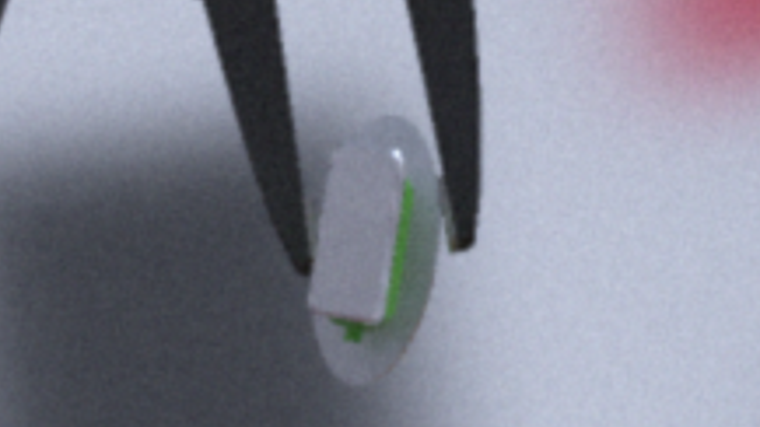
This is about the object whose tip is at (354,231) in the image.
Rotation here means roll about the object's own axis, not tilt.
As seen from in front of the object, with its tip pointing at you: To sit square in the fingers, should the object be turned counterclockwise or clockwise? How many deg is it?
Counterclockwise, 19 degrees
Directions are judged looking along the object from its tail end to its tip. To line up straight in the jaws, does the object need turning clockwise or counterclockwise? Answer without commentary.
Clockwise
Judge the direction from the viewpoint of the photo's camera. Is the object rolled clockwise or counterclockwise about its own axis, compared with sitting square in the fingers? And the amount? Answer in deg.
Clockwise, 19 degrees
